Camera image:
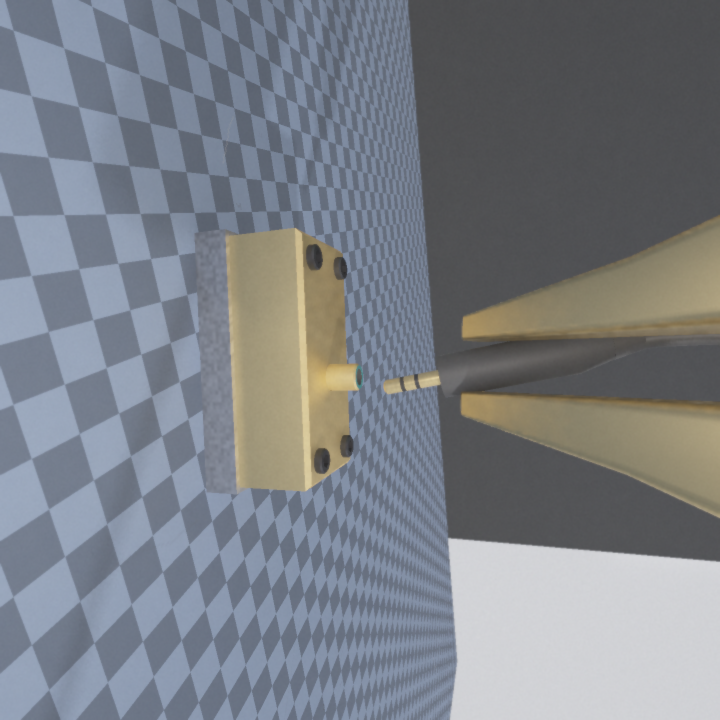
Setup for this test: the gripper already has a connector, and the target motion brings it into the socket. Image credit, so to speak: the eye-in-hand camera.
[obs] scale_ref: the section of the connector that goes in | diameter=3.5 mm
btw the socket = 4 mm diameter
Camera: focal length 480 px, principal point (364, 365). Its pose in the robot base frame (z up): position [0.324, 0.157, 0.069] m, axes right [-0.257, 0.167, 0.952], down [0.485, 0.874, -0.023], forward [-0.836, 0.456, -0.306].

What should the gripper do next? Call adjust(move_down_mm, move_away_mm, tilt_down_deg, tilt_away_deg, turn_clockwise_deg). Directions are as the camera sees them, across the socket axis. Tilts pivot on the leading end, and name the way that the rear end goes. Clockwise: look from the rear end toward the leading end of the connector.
adjust(-2.6, -2.4, 10, 0, 0)
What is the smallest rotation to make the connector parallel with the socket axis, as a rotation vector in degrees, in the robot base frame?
[-8, 5, 0]
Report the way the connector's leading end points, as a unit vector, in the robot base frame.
[0.09, 0.15, -0.99]
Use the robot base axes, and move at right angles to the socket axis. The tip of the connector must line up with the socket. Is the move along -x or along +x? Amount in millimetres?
1 mm +x
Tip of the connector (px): (384, 387)
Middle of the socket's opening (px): (359, 377)
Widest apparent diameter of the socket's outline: 17 px
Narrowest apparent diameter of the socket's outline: 5 px
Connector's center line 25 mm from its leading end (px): (490, 367)
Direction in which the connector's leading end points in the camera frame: [-0.94, 0.19, 0.29]
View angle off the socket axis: 71.5°
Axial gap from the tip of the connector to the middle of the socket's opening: 6 mm
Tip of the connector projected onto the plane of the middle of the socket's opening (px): (362, 387)
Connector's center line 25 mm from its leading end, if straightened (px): (492, 386)
